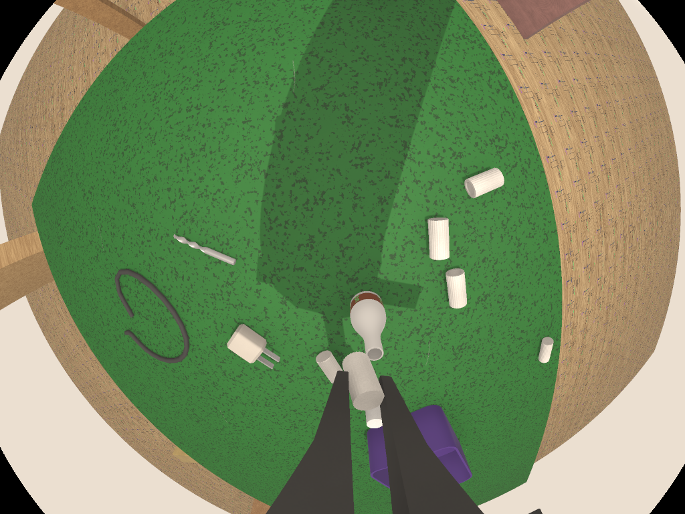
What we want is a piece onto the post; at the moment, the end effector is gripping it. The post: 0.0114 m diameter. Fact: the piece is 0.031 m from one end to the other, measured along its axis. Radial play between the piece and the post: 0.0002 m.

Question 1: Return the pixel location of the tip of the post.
[374, 354]
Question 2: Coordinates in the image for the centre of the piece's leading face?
[355, 362]
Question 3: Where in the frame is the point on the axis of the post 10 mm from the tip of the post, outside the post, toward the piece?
[376, 364]
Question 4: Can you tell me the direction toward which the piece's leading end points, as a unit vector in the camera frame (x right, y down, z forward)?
[-0.19, -0.33, 0.93]
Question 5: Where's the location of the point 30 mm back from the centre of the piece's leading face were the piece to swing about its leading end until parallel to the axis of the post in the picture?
[358, 399]
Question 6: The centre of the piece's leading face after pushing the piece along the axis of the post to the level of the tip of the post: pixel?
[355, 353]
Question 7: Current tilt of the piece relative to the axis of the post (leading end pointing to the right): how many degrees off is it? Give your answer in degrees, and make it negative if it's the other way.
-10
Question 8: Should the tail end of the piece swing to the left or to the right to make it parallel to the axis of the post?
Left
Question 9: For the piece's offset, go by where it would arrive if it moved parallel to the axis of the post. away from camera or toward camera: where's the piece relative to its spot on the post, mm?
toward camera, 2 mm
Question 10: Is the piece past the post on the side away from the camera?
No
